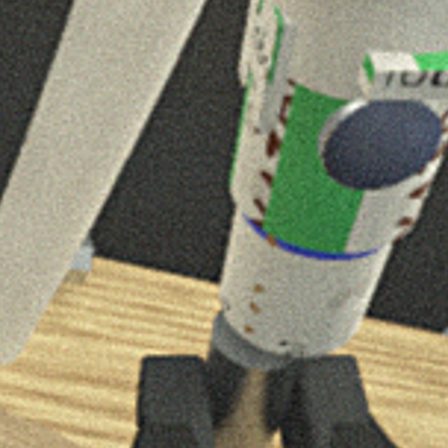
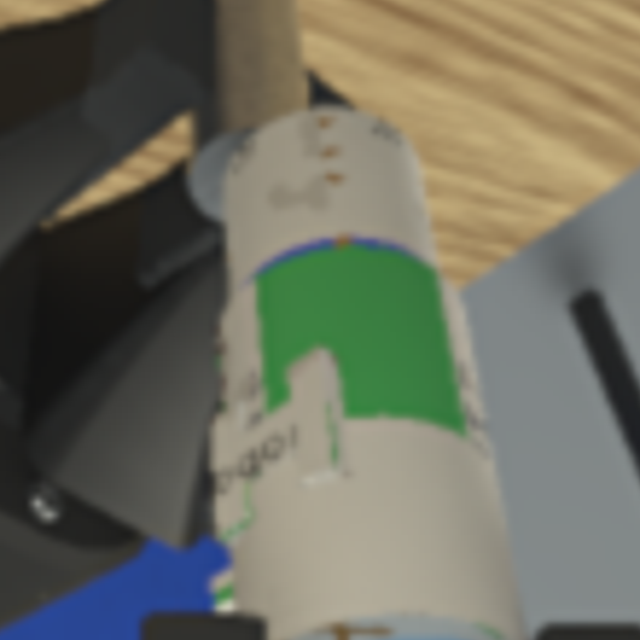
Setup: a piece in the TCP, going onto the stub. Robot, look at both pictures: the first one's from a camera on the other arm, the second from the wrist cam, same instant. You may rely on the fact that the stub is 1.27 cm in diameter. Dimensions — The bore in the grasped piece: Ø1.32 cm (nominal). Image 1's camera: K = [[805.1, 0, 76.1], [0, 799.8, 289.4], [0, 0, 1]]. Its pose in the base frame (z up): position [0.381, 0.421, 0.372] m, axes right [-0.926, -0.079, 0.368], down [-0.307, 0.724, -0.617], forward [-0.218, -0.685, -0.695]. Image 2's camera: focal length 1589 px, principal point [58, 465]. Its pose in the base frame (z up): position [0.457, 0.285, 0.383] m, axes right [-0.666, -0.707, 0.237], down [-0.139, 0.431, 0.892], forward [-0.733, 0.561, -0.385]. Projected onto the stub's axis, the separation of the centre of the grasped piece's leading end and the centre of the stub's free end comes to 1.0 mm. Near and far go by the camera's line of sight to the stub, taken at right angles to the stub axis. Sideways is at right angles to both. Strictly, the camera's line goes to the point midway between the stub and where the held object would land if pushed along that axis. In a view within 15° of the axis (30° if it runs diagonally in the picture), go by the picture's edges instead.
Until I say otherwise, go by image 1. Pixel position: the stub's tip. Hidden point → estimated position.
[258, 333]
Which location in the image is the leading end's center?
[288, 304]
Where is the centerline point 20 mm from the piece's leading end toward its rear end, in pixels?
[321, 194]
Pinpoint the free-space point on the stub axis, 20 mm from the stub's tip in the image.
[285, 225]
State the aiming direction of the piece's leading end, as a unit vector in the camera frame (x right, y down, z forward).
[-0.01, 0.69, 0.72]
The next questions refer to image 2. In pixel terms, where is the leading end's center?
[320, 183]
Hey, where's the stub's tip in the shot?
[253, 178]
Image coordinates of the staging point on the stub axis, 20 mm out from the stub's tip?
[264, 323]
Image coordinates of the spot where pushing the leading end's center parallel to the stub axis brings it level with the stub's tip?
[320, 177]
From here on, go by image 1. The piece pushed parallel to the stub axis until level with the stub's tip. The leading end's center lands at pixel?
[287, 309]
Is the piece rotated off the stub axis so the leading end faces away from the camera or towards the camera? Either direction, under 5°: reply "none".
none
